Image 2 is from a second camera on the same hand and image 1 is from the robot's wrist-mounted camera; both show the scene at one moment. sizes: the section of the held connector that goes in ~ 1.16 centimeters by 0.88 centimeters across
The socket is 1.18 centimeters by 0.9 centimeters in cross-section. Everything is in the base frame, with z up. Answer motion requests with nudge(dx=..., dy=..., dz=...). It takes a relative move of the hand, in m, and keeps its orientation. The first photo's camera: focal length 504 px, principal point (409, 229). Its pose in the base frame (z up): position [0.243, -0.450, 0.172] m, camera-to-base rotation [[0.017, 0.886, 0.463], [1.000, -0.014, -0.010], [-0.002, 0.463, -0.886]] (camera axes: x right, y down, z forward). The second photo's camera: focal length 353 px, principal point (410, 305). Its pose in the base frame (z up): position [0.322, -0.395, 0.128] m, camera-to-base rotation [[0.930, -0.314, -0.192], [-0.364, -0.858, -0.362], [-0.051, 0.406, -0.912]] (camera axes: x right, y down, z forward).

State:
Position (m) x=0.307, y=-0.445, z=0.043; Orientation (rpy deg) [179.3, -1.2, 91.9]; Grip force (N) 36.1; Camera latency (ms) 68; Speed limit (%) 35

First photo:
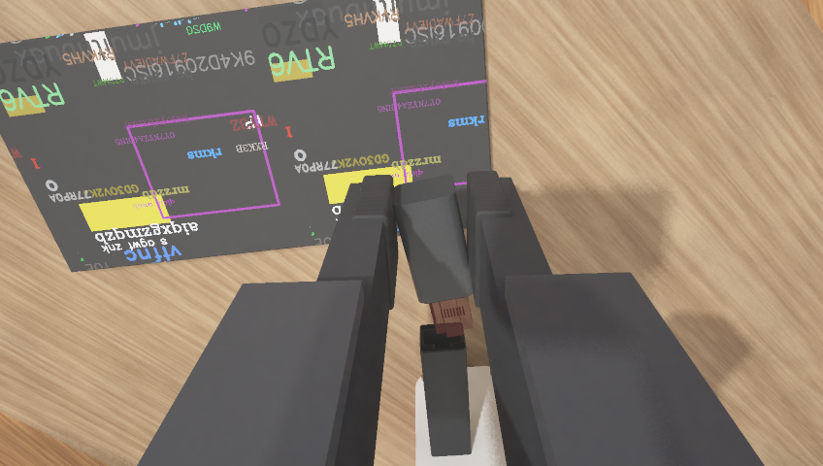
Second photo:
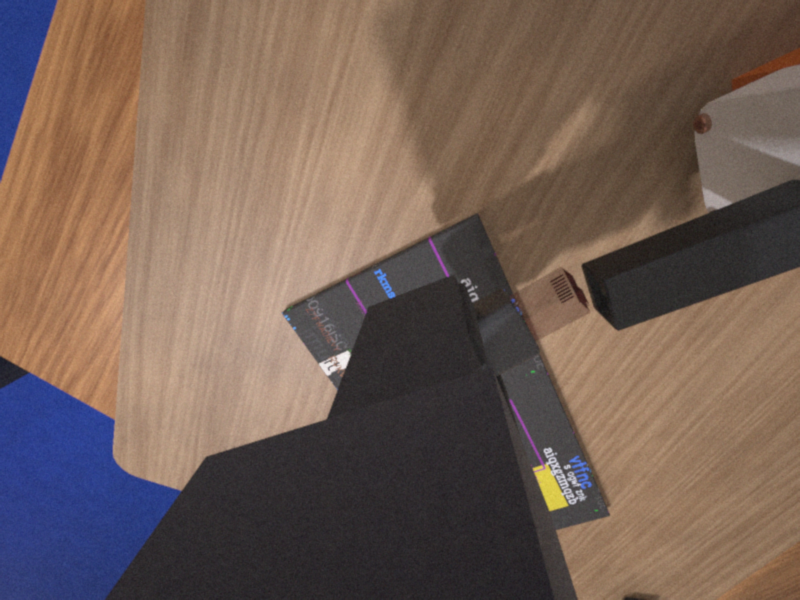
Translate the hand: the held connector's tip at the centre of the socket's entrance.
nudge(dx=0.005, dy=-0.004, dz=0.000)
